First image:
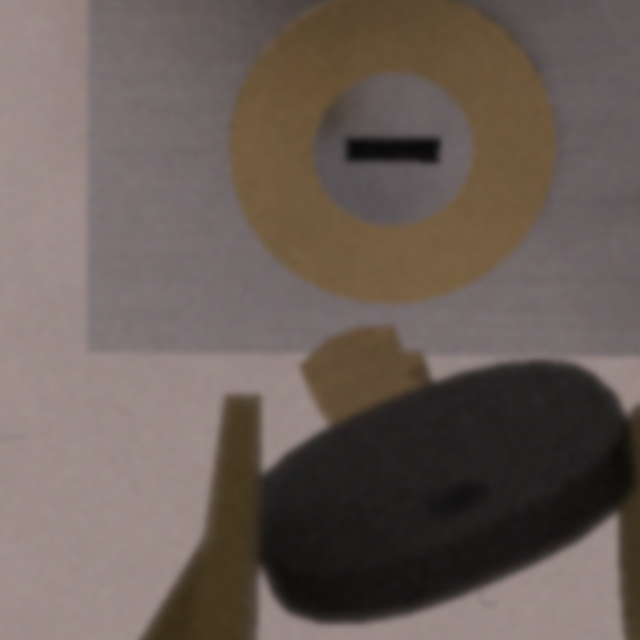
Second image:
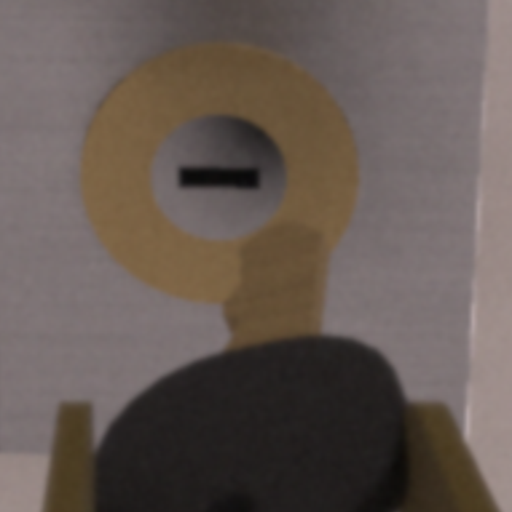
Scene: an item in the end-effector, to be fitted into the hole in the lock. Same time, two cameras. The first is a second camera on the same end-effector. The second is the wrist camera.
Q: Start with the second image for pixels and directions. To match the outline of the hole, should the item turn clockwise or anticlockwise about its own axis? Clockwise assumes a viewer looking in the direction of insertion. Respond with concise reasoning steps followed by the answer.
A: Across its tip, its midline runs from [270, 235] to [297, 229]
Matched to the hole, that would run from [269, 231] to [297, 233]
So it's rolled about 20° anticlockwise
=> Clockwise

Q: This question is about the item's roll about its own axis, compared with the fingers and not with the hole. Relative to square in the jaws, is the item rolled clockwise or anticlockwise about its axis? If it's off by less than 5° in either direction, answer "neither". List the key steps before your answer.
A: Across its tip, its midline runs from [270, 235] to [297, 229]
Square in the fingers, that would run from [269, 231] to [297, 234]
So it's rolled about 21° anticlockwise
=> Anticlockwise

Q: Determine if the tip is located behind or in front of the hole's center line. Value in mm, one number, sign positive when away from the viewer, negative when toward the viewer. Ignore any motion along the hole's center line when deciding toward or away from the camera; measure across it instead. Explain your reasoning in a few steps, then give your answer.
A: The second image: tip at [283, 232], hole at [219, 177]
The first image: tip at [347, 345], hole at [392, 149]
Let g be the gap along the axis, d the offset away from the second image's camera, and s the offset to the right in the second image
s ≈ 5.8 mm
In the second image it looks 4.9 mm out along the axis: 0.39 g + 0.92 d - 0.04 s = 4.9
In the first image it looks 13.6 mm out along the axis: 0.33 g - 0.93 d - 0.15 s = 13.6
Solving: g = 27.1 mm, d = -5.9 mm
=> -5.9

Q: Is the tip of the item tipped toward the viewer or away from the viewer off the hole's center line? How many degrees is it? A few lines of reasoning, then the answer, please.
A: If it were straight, the item would be seen about 25° from end-on
It's seen about 33° from end-on
Its tail end leans 33 - 25 = 8° away from the viewer, so its tip points toward the viewer
=> 8° toward

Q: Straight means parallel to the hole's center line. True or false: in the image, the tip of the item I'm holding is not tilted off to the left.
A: True

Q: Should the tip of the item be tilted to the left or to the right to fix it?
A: The tip should be tilted to the left.

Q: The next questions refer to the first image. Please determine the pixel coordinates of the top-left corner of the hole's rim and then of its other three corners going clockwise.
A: [345, 136], [440, 137], [440, 163], [345, 162]

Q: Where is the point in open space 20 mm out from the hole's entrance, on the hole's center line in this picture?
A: [411, 231]

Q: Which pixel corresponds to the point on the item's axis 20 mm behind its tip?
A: [403, 429]

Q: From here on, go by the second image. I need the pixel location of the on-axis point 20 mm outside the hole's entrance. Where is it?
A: [221, 260]

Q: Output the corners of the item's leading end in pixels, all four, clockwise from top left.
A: [266, 225], [293, 219], [301, 239], [274, 245]

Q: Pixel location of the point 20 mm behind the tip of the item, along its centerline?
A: [260, 374]

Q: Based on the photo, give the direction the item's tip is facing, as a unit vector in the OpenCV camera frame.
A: [0.18, -0.39, 0.90]

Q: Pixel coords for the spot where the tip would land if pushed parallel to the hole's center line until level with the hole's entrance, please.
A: [270, 121]

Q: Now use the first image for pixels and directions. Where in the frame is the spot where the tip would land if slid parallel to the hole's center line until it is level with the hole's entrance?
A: [331, 216]

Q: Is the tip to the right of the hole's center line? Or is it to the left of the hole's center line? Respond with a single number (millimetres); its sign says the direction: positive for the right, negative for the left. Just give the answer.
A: -6.4

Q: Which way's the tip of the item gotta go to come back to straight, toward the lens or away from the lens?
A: Toward

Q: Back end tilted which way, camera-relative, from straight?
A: Toward the camera.
